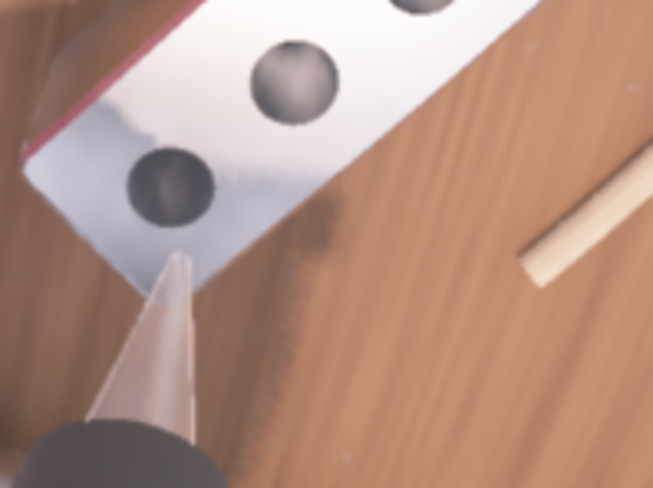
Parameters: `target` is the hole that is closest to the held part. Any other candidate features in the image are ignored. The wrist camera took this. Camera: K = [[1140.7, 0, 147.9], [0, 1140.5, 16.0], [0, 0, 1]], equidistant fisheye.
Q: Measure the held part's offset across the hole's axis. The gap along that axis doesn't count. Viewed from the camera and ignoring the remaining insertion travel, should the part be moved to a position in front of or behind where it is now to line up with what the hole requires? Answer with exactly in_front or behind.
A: behind

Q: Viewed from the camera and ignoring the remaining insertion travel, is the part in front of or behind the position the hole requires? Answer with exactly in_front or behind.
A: in_front

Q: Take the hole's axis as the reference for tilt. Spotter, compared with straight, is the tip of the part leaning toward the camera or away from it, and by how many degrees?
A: Toward the camera, 4°

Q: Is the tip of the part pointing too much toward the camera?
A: Yes

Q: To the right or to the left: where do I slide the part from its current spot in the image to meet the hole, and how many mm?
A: To the left, 1 mm

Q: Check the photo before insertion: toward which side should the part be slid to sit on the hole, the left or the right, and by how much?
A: The left, 1 mm

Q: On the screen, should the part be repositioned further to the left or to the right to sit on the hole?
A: It should be repositioned further to the left.

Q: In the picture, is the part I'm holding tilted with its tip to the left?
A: No

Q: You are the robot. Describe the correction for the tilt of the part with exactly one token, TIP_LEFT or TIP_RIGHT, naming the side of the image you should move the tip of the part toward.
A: TIP_LEFT
